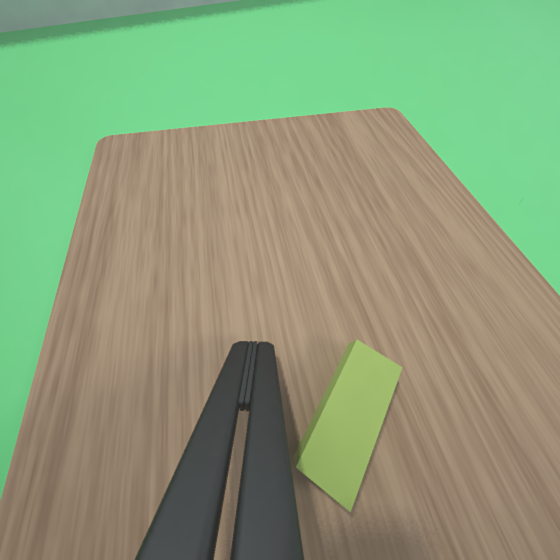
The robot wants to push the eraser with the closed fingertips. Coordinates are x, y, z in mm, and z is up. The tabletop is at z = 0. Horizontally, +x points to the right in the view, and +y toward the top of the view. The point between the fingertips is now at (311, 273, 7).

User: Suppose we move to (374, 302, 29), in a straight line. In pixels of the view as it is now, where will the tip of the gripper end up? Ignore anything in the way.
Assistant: (405, 262)

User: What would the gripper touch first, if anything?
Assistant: Nothing
